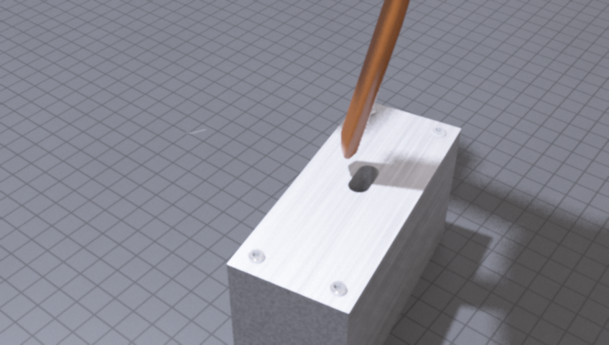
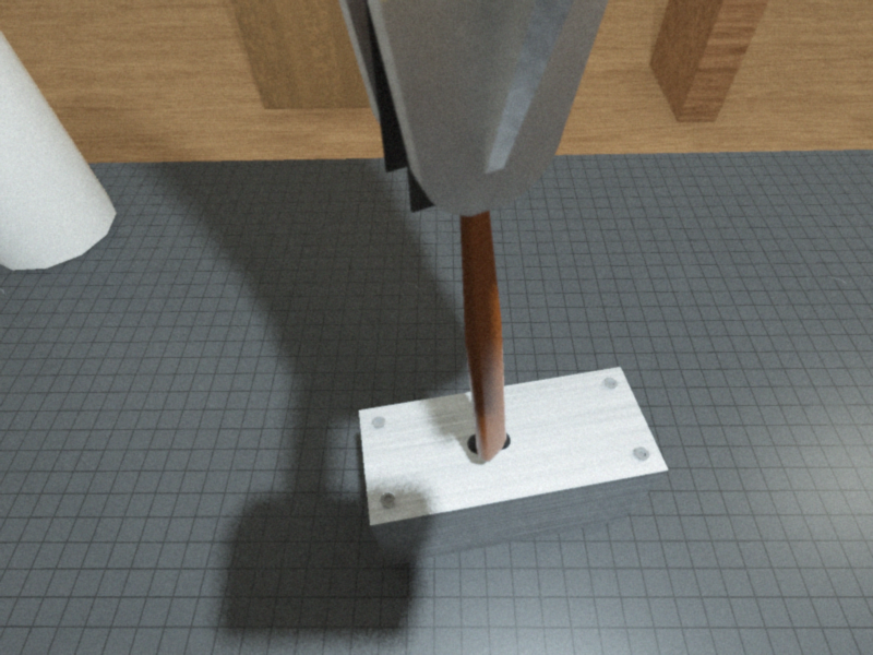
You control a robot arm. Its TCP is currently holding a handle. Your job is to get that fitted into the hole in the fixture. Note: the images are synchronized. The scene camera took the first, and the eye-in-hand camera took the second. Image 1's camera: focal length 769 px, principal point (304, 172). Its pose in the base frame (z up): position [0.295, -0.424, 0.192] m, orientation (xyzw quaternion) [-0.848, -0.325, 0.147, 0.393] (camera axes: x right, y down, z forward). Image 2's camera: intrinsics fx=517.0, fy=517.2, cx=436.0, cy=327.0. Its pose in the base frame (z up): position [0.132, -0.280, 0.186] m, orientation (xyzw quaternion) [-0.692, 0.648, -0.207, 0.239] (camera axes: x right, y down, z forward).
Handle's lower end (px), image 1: (345, 151)
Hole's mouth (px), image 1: (363, 178)
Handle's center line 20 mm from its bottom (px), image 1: (364, 97)
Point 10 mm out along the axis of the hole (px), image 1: (365, 151)
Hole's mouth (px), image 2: (489, 441)
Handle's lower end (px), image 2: (492, 453)
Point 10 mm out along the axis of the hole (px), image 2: (491, 426)
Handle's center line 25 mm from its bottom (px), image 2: (488, 393)
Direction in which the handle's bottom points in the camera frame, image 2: [0.11, 0.74, 0.66]
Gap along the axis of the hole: 6.7 mm
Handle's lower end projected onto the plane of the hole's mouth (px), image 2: (491, 463)
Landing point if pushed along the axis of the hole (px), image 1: (344, 170)
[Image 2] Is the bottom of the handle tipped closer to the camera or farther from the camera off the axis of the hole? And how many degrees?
10 degrees closer
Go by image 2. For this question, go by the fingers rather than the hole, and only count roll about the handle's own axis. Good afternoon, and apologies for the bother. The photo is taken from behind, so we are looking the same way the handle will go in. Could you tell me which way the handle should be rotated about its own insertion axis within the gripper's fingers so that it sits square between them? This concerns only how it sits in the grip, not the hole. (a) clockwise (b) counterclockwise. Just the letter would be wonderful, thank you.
a
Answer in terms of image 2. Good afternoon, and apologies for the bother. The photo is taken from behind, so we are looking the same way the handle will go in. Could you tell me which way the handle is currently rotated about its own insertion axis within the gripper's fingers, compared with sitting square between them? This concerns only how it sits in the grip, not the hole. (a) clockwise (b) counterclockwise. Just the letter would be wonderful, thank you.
b
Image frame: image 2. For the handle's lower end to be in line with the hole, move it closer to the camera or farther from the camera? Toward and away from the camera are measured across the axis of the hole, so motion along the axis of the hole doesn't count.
Farther
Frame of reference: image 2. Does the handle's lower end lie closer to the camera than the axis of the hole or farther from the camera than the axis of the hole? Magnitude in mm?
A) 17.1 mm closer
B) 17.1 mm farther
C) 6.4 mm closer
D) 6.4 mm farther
C
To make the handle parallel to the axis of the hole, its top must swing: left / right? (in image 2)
Right
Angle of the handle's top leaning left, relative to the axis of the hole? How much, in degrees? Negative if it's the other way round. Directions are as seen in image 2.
+7
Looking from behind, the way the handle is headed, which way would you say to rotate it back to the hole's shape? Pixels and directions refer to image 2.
Clockwise.
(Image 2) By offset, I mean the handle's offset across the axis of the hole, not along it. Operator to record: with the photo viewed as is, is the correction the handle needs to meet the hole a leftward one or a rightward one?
Leftward
